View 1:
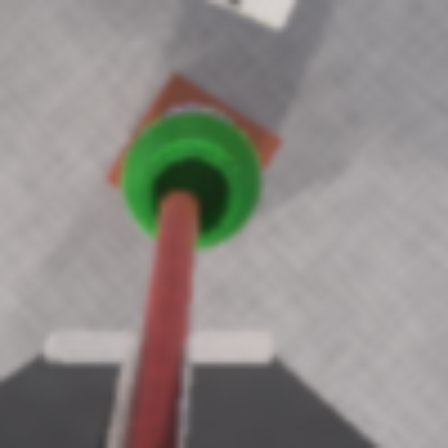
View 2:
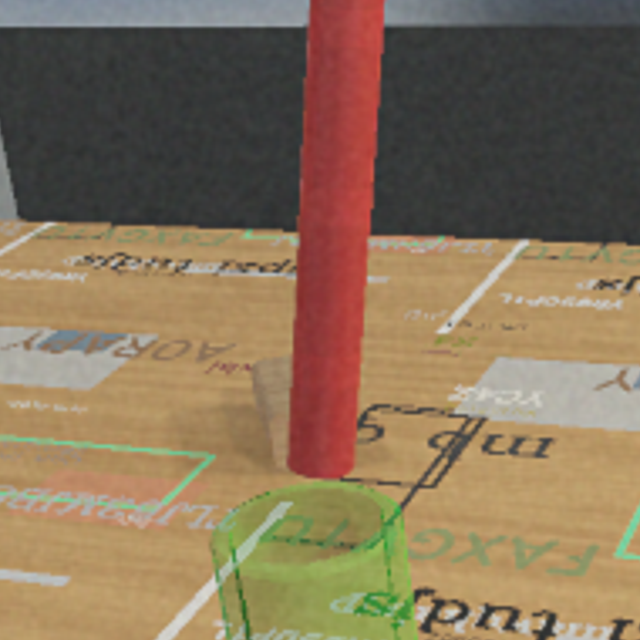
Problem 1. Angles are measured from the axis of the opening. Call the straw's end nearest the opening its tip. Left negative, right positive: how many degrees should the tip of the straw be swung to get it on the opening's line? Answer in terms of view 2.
10°
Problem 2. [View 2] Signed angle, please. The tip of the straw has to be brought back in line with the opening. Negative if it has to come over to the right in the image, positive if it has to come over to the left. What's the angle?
-10°
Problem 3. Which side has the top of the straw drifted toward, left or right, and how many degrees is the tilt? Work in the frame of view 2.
Right, 10°
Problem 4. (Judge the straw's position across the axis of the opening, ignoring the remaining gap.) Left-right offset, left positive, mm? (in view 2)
-2 mm
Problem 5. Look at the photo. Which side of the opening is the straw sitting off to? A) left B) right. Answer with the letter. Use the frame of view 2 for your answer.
B
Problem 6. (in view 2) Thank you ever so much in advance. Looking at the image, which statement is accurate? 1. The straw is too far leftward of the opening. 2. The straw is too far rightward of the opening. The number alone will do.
2
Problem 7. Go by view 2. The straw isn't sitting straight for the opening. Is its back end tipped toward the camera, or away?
Away
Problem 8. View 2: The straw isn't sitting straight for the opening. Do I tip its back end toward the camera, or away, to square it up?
Toward
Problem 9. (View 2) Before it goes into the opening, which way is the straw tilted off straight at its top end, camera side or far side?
Far side
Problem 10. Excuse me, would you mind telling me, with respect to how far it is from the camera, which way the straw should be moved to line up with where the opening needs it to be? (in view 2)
Farther from the camera
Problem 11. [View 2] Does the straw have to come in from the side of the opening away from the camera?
No
